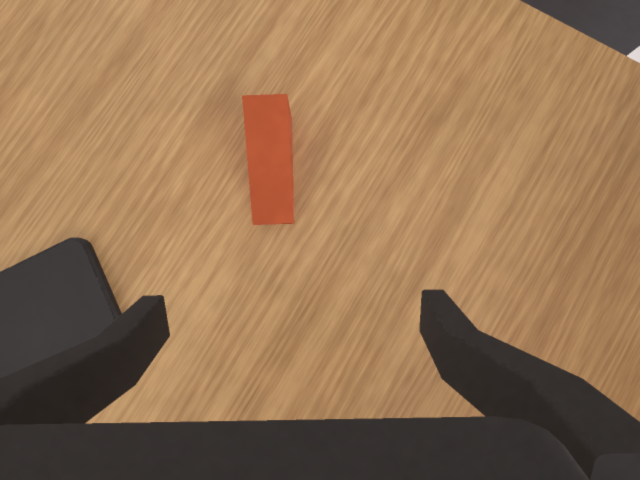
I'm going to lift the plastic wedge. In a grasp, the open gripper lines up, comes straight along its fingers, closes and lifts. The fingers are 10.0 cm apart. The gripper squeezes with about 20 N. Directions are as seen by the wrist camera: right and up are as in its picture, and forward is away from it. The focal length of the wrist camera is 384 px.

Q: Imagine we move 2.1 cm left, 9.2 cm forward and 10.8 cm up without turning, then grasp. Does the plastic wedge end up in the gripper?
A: Yes

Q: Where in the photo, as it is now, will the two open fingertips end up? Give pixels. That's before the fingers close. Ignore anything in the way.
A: (192, 117) and (349, 113)

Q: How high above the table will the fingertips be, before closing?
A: 0.9 cm
